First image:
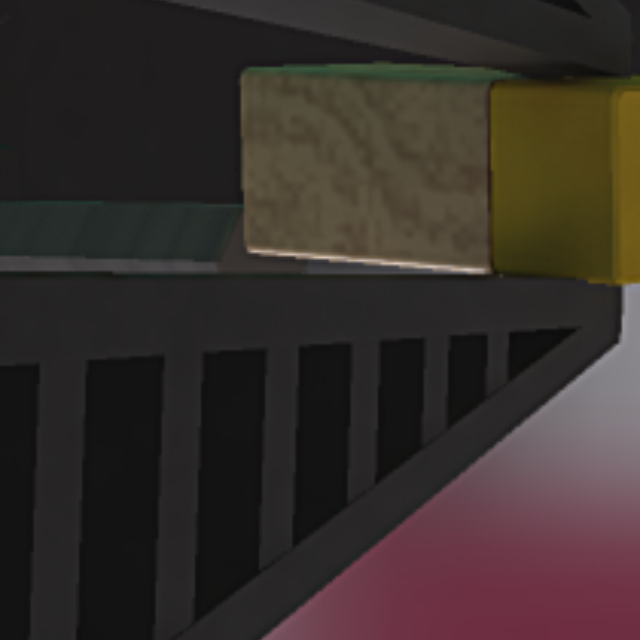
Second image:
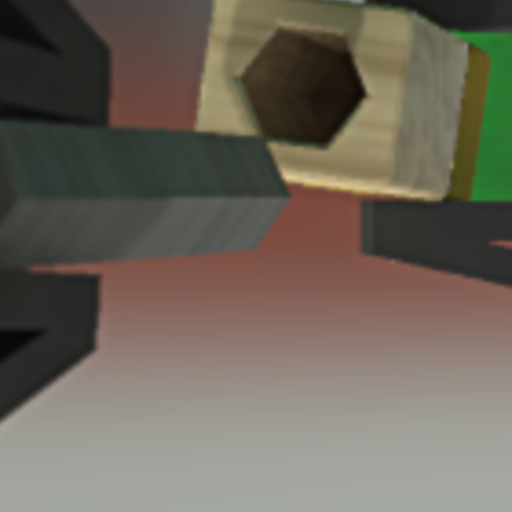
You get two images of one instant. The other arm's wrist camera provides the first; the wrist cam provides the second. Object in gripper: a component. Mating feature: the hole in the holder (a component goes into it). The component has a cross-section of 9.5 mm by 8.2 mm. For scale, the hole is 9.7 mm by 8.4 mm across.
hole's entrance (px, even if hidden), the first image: [317, 155]
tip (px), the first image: [266, 258]
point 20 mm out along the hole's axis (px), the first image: [121, 141]
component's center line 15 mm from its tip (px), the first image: [128, 254]
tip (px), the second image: [228, 190]
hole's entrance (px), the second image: [302, 85]
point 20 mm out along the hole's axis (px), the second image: [231, 60]
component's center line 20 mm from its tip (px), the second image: [136, 191]
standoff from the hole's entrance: 7.7 mm
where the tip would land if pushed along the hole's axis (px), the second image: [255, 195]
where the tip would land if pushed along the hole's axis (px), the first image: [343, 265]
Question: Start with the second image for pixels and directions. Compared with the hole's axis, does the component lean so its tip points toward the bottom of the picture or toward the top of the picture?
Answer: up
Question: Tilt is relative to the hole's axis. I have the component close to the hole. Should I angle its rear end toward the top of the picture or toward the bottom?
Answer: Top
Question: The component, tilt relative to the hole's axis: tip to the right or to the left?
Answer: right
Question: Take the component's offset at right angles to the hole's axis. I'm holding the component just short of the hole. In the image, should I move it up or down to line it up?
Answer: up
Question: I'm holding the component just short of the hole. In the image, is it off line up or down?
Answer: down
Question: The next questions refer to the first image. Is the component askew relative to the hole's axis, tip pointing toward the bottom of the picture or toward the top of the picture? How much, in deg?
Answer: 3° up
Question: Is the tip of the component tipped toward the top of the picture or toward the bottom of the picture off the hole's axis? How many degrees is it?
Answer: 3° up
